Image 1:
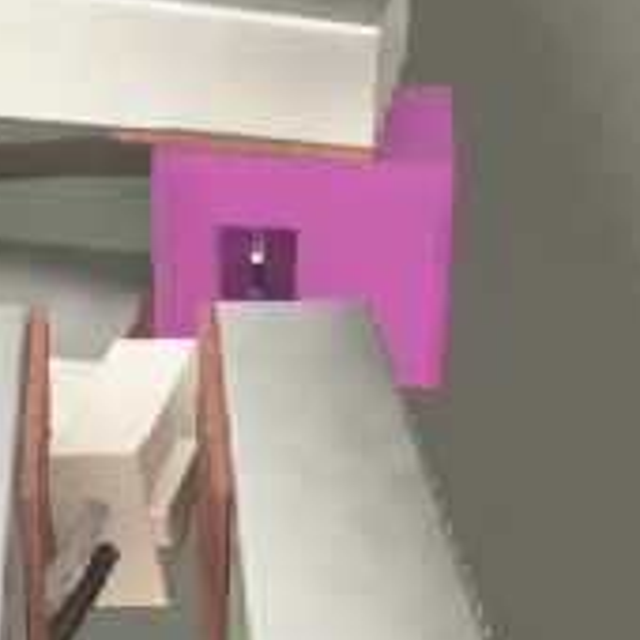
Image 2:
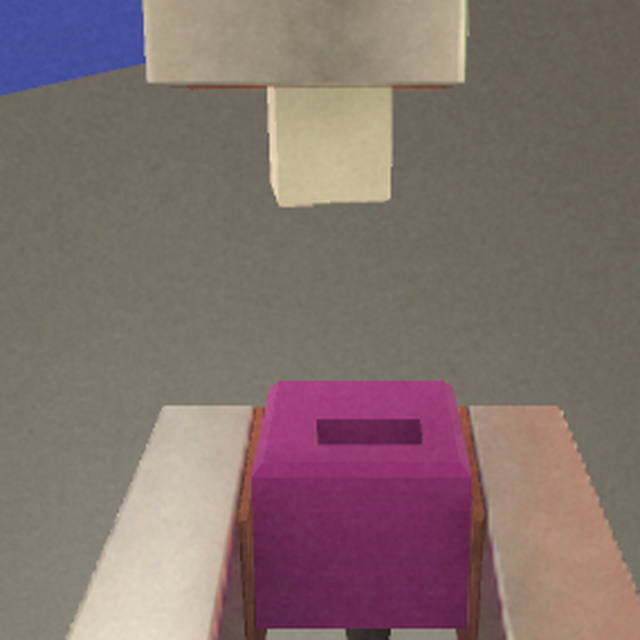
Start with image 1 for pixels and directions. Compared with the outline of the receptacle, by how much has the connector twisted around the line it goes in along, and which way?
Anticlockwise, 10°.
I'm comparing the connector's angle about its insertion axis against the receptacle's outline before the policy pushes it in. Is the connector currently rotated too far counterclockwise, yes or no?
Yes.
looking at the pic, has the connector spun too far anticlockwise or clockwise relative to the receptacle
anticlockwise
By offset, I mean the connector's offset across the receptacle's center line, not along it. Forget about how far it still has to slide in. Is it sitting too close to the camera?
Yes
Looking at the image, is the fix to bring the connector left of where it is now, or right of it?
The fix is to bring it right.
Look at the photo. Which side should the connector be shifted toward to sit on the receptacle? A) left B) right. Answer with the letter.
B
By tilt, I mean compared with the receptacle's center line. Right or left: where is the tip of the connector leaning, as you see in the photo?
right
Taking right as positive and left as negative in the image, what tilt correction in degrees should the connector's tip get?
-9°
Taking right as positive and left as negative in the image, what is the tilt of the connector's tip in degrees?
9°
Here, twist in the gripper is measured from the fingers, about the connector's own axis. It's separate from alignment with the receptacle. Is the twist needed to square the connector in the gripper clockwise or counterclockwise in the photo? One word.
clockwise
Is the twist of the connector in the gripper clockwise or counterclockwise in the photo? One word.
counterclockwise
